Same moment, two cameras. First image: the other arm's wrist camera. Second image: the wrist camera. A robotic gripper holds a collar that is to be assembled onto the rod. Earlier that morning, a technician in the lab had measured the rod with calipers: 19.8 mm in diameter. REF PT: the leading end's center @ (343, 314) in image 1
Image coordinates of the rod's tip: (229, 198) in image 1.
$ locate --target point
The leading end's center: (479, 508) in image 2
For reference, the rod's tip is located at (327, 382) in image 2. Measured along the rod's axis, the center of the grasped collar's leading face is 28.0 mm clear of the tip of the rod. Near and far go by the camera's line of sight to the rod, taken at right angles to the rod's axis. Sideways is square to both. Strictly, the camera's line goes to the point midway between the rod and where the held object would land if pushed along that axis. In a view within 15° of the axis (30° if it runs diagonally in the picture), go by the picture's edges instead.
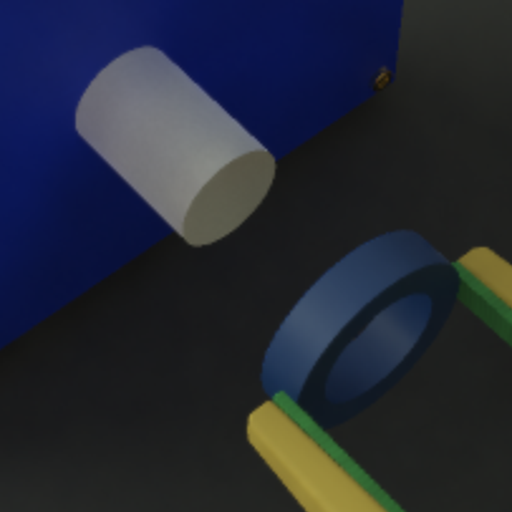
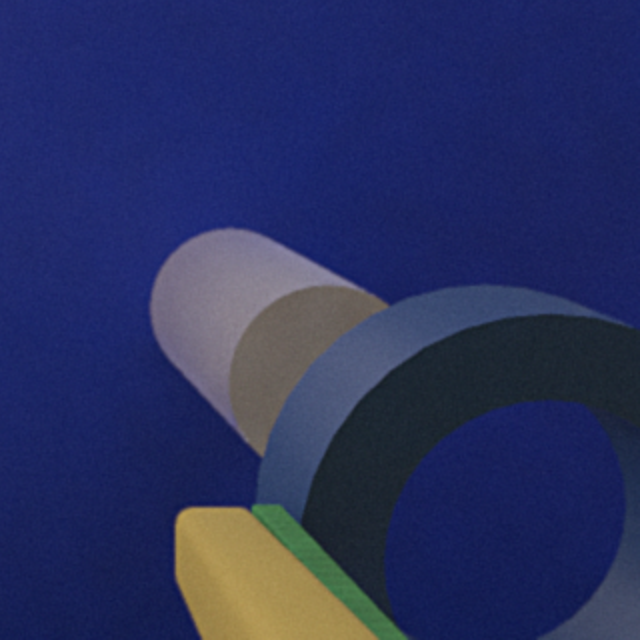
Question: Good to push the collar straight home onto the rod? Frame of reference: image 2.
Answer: Yes. It's lined up and straight, so push it straight on.

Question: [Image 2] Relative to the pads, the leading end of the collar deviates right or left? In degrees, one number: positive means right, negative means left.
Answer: 0.1
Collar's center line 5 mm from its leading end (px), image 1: (365, 335)
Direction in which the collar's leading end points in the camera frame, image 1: [-0.63, -0.60, 0.49]
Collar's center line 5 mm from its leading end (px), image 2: (519, 539)
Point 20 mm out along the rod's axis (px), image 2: (431, 463)
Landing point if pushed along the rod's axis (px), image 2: (320, 383)
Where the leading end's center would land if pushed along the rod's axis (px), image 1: (226, 200)

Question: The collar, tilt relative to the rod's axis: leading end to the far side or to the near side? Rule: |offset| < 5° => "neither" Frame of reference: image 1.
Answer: neither
